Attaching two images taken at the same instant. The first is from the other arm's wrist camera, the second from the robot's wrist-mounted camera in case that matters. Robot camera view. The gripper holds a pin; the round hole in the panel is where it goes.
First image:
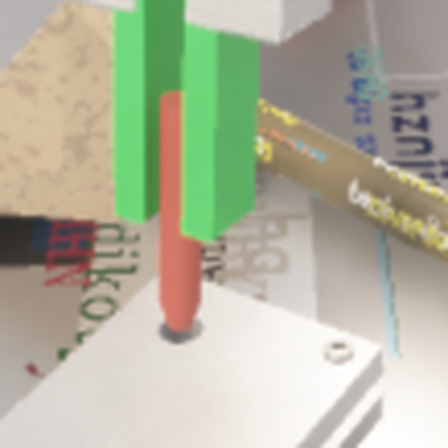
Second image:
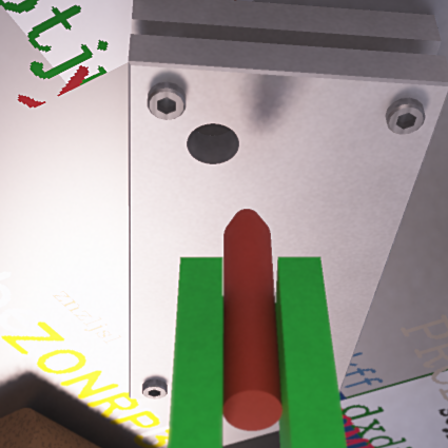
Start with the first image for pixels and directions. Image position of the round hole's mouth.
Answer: (180, 328)

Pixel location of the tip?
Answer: (179, 324)

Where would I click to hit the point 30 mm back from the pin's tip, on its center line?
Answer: (181, 156)

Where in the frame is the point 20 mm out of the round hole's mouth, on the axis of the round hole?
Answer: (171, 236)

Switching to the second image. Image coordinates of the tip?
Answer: (246, 219)

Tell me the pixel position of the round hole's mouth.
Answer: (212, 144)

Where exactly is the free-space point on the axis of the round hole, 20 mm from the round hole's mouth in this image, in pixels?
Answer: (213, 243)

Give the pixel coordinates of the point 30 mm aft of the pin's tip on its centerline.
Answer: (250, 355)

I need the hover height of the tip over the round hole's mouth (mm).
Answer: 8.5 mm

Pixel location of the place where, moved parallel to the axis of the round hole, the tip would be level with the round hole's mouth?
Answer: (245, 180)

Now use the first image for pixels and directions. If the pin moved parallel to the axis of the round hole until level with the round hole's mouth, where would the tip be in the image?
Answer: (183, 362)

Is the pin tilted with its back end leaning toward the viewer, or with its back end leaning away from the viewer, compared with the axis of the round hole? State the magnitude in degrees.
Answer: away, 10°

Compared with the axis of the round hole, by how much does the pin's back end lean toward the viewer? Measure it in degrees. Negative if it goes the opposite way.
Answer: -10

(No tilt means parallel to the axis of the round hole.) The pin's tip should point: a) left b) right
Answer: b

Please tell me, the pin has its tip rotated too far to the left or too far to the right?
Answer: Too far to the left.

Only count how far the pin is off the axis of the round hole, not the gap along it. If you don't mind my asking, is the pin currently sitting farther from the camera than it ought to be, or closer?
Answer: closer

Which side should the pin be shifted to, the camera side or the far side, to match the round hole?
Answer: The far side, 8.9 mm.

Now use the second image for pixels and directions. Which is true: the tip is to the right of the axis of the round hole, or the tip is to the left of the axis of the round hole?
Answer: right

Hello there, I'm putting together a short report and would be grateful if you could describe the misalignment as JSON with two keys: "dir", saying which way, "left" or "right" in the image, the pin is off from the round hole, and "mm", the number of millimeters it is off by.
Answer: {"dir": "right", "mm": 4.8}
